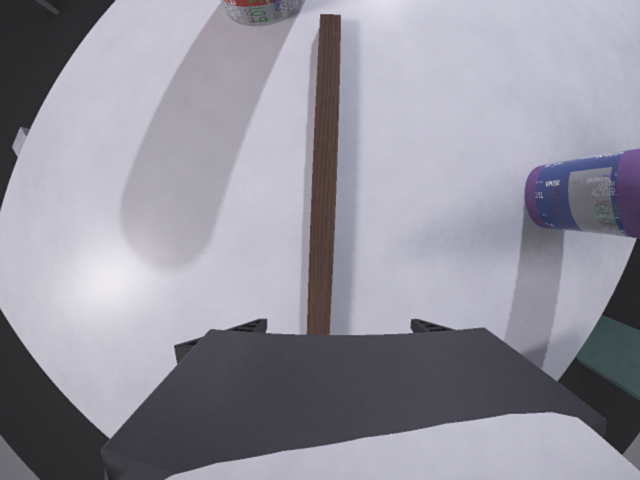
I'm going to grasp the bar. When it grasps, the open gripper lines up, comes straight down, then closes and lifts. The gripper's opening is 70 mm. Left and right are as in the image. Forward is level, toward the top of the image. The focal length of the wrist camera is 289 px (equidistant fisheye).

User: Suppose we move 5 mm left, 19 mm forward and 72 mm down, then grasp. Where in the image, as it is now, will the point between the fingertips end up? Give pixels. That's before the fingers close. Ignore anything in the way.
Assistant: (326, 261)

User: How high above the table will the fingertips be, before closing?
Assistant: 4 mm

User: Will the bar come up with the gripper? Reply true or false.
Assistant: true
